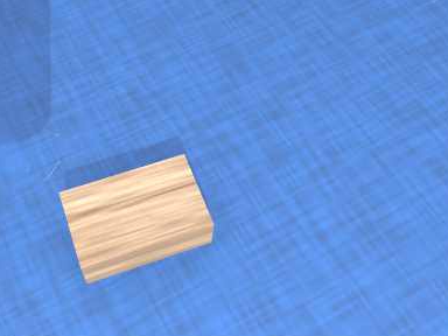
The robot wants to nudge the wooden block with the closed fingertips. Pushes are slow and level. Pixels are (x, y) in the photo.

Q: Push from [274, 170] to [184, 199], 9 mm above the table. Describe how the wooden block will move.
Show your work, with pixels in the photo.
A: In the photo, it goes mostly left.
The center of mass is at [136, 217].
The push's line passes through the center of mass.
Pushing left, through the center of mass, slides it with almost no turn.
Answer: It slides along with almost no turn.
